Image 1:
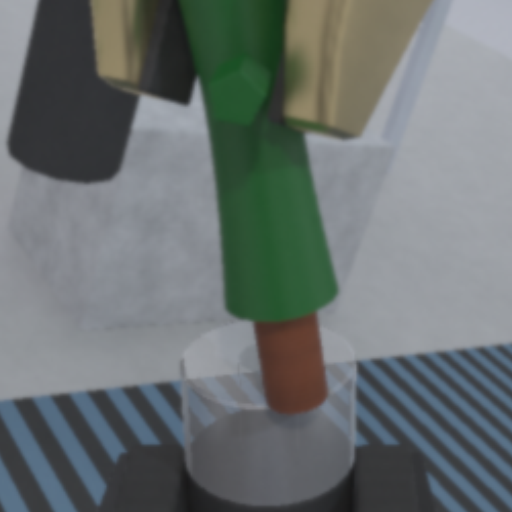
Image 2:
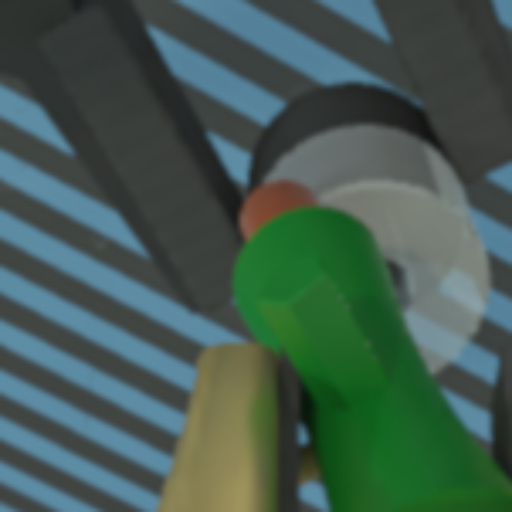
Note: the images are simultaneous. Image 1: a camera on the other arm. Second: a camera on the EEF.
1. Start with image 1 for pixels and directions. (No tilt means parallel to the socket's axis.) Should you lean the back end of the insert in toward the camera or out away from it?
toward
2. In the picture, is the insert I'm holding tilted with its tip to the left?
No
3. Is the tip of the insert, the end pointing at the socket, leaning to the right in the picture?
Yes
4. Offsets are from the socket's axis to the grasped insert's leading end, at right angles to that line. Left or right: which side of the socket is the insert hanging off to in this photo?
right
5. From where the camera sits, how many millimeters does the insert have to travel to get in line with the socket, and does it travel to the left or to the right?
3.0 mm, to the left
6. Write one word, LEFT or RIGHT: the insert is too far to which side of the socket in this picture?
RIGHT
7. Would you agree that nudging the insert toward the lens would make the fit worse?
Yes
